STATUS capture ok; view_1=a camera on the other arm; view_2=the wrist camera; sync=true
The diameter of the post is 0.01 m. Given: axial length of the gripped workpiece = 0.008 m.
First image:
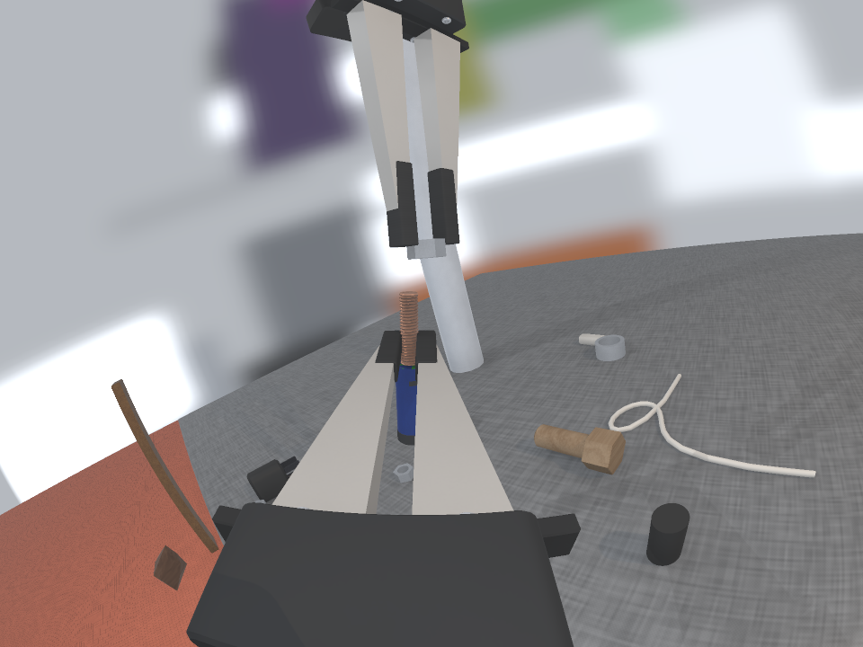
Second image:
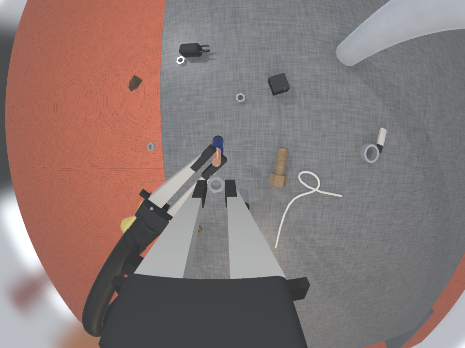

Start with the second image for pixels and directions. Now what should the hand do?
Tilt the gripped workpiece's tail end 6.5 deg farther from the camera, pivoting on its leading end. Move the gripped workpiece 1.3 mm left and 13.3 mm closer to the camera. Then guide it straight on.
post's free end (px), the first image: (408, 292)
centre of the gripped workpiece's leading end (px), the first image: (426, 258)
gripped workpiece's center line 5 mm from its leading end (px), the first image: (426, 247)
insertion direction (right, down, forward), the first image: [0.00, 0.97, 0.25]
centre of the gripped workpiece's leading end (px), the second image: (216, 181)
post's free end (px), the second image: (216, 162)
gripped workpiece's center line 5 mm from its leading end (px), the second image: (216, 183)
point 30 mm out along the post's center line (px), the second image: (215, 175)
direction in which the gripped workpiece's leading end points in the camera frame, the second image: [-0.04, -0.34, 0.94]
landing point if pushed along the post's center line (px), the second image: (216, 173)
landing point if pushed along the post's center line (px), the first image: (426, 296)
